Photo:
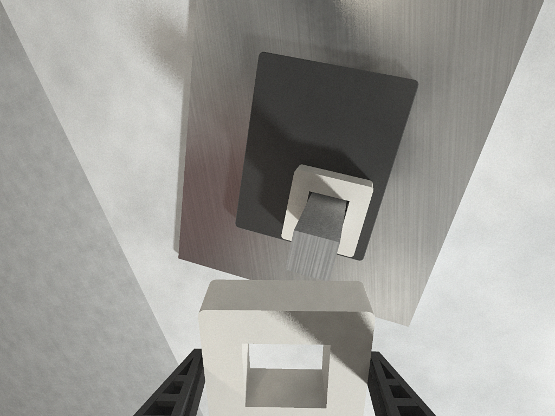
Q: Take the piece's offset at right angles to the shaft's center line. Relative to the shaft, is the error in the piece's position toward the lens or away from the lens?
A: Away from the lens
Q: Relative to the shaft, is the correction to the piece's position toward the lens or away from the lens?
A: Toward the lens
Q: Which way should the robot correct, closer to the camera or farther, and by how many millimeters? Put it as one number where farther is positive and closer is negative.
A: -3.1 mm
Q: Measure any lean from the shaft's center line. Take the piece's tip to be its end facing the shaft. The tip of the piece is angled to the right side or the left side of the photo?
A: It is angled to the left side.
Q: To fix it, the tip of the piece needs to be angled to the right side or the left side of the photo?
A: It needs to be angled to the right side.
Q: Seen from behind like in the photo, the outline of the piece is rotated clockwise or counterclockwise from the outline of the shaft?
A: counterclockwise
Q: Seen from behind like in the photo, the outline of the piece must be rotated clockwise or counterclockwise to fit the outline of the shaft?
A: clockwise
